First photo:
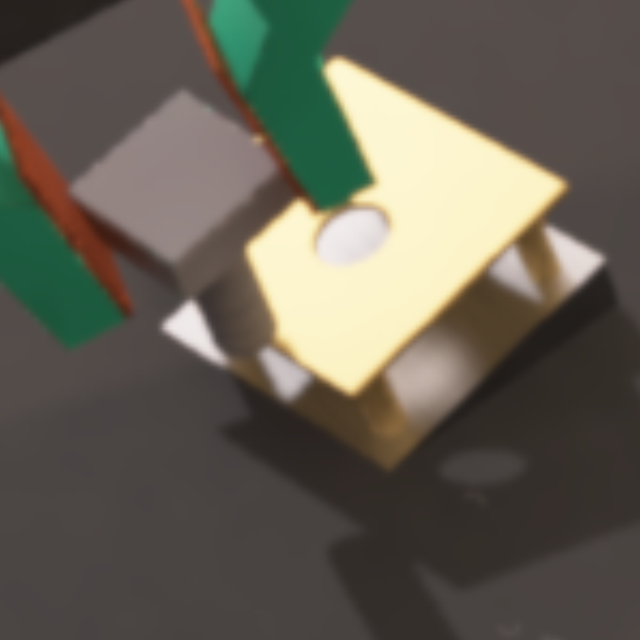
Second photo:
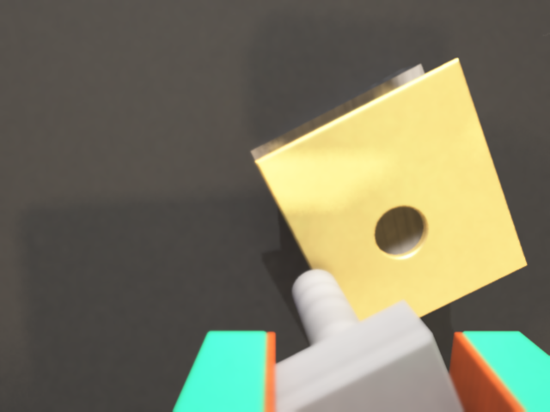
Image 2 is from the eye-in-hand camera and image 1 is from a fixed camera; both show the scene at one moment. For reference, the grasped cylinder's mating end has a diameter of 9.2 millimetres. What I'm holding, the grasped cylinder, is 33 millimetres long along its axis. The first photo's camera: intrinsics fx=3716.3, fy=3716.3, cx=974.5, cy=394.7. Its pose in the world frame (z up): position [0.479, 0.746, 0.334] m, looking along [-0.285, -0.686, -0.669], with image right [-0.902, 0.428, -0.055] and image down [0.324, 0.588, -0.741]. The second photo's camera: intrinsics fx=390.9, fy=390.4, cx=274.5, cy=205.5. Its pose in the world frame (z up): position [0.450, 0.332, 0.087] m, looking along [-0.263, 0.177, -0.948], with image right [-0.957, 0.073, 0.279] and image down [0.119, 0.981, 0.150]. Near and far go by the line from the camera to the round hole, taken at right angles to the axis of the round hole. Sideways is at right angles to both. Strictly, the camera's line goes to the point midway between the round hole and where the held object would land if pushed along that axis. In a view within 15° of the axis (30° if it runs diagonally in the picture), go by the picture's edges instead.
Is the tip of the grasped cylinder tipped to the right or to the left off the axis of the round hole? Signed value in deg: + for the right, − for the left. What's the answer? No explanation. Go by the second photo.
-4.0

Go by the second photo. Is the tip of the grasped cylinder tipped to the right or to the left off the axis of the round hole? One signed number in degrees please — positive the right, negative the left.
-4.0

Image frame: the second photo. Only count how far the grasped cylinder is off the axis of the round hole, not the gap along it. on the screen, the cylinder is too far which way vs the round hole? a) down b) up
a

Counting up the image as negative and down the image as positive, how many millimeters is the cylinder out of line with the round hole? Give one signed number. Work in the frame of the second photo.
+10.7 mm

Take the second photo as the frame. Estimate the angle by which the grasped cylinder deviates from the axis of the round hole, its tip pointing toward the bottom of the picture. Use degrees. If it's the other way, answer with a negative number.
-4.9

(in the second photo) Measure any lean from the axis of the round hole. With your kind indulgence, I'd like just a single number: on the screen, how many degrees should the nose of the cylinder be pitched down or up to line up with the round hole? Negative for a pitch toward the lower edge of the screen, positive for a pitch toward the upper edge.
-4.9°
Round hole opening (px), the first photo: (351, 233)
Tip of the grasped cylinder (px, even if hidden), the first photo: (245, 333)
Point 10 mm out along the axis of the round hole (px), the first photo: (327, 185)
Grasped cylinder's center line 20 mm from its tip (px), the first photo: (205, 240)
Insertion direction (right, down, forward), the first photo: [0.20, 0.61, 0.77]
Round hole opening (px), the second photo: (401, 232)
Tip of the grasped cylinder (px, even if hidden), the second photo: (314, 288)
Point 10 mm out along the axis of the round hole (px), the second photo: (423, 250)
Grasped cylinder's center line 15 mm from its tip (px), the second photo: (336, 336)
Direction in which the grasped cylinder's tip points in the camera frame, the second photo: [-0.16, -0.33, 0.93]
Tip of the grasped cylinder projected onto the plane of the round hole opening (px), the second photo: (312, 284)
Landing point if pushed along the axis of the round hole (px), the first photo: (250, 341)

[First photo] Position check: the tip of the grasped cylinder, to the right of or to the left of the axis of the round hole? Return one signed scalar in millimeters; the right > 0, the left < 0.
-18.5

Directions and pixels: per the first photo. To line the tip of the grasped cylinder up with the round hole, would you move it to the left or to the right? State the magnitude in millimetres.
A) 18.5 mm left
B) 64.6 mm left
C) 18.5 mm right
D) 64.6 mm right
C
